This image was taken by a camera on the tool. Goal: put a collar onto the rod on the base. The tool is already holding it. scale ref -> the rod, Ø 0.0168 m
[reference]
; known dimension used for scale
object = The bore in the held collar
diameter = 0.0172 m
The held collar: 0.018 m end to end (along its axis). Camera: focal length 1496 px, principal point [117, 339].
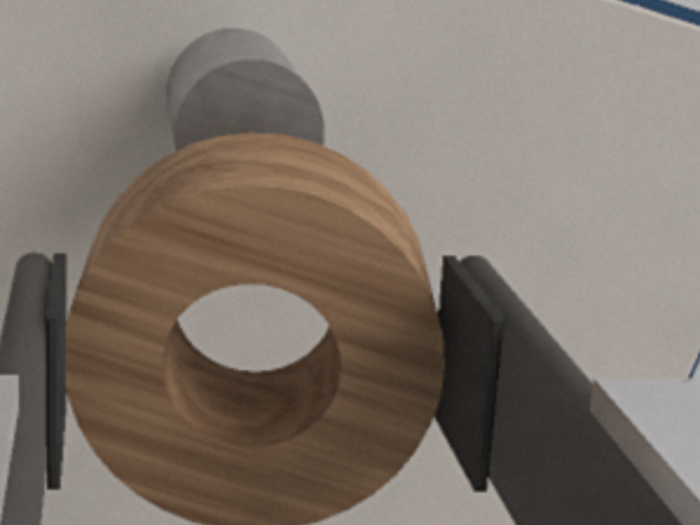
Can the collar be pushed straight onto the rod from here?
Not yet. Tilt the collar's back end 6° to the right and 5° toward the top of the picture, pivoting on its leading end. Shift the collar 15.2 mm toward the top of the picture. Then push it straight on.
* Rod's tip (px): [249, 135]
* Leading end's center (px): [254, 298]
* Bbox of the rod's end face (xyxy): [174, 59, 324, 208]
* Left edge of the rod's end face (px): [173, 135]
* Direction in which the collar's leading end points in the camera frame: [0.10, -0.40, 0.91]
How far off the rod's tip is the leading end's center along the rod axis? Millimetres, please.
Can't tell exactly from nearly end-on: probably 6 to 23 mm. A side view would help.
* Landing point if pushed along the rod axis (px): [244, 266]
